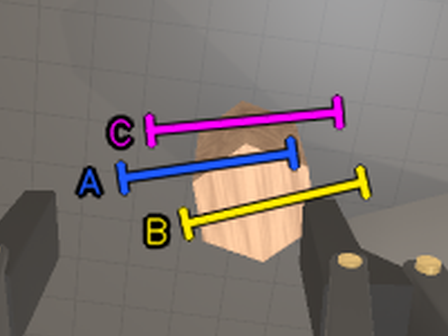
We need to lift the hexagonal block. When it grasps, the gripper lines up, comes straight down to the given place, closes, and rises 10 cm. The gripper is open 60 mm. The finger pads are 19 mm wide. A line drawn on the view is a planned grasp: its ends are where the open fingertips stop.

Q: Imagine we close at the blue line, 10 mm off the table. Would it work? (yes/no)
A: no
